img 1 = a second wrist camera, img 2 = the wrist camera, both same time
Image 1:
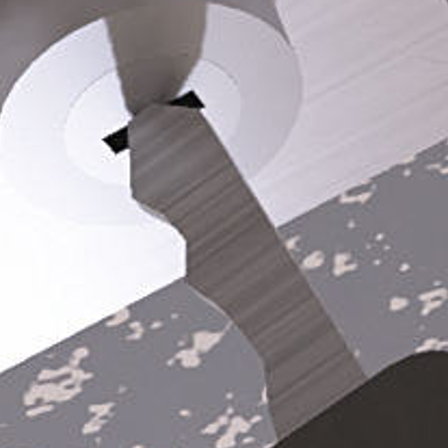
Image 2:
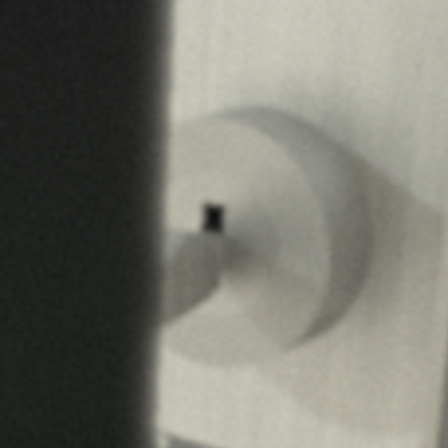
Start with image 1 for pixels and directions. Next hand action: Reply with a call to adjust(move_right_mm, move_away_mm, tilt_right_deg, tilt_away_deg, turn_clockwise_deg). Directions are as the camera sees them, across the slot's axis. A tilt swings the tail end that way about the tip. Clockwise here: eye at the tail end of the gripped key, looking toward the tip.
adjust(0.4, 0.8, -9, 2, 0)

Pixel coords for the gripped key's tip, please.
[146, 120]

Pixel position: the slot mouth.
[153, 122]

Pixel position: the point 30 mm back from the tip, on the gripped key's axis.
[323, 414]

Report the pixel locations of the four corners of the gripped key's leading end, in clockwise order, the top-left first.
[127, 121], [152, 103], [165, 119], [141, 137]

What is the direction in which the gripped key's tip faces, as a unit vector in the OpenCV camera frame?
[-0.46, -0.76, 0.47]

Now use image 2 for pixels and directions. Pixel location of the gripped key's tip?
[218, 245]

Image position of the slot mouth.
[211, 245]

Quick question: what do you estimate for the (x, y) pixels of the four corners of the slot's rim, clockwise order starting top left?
[202, 201], [225, 205], [220, 288], [198, 284]

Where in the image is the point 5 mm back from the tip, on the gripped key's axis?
[187, 264]

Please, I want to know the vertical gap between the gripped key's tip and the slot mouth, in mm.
0 mm

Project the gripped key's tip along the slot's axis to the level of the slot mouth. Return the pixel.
[220, 244]

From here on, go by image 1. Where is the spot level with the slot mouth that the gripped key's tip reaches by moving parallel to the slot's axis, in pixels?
[145, 117]

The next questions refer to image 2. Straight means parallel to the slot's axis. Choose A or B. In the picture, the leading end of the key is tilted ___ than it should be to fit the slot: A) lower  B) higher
B

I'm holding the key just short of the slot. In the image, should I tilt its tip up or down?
Down
